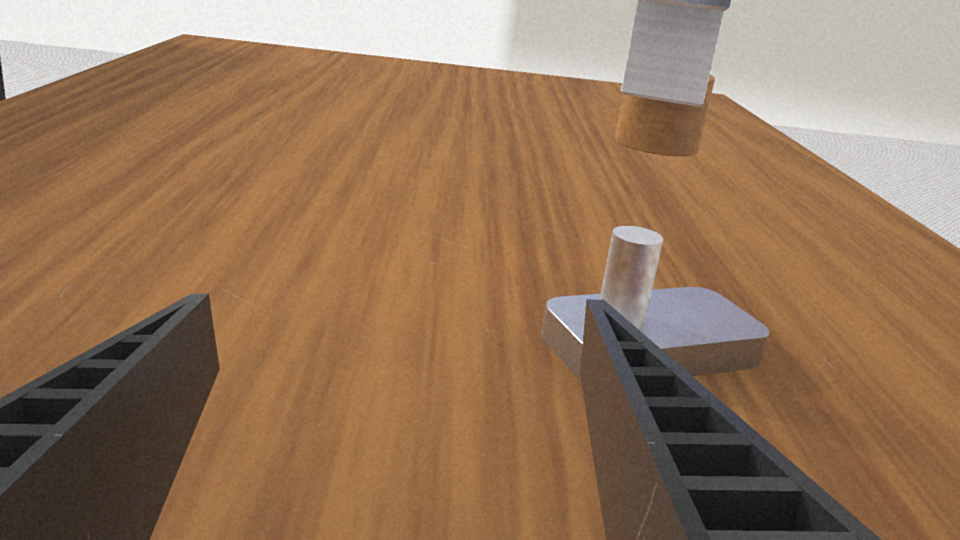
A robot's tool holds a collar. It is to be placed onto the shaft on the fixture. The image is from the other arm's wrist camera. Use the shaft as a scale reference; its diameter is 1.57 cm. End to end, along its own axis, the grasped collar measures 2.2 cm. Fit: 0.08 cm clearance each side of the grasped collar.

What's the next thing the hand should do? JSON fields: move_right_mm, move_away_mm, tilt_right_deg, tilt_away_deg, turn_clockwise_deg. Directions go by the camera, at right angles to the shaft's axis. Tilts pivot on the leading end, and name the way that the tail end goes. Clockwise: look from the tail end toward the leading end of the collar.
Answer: {"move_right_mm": 0.0, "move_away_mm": 0.0, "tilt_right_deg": 0, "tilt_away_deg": 0, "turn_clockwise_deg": 0}
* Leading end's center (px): [656, 144]
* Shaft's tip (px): [637, 234]
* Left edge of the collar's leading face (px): [615, 138]
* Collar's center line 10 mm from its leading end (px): [663, 111]
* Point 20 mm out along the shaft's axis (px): [650, 173]
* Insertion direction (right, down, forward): [-0.11, 0.91, 0.40]
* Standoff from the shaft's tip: 2.89 cm
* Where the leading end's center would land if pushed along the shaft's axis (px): [637, 234]
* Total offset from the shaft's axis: 0.00 cm
